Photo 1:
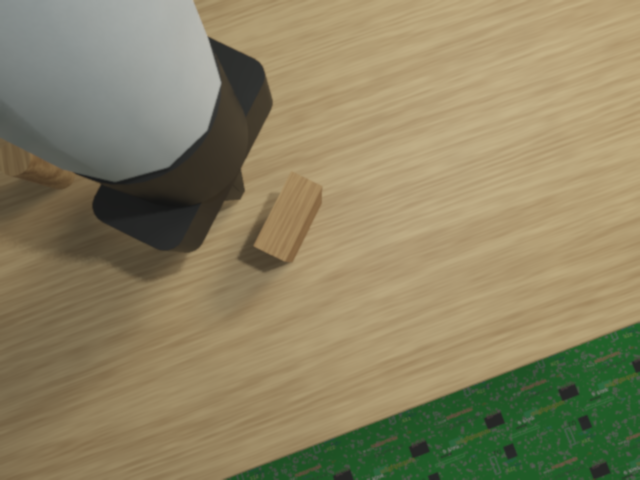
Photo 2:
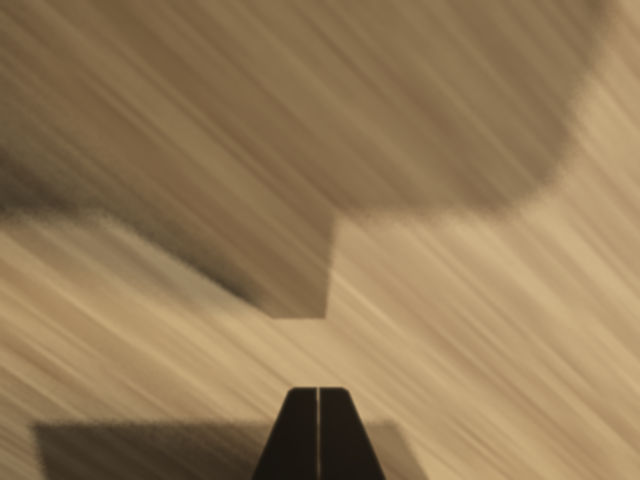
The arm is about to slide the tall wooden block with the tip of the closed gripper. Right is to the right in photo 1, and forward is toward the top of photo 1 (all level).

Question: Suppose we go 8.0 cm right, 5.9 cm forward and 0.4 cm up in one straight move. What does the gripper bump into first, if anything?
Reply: Nothing
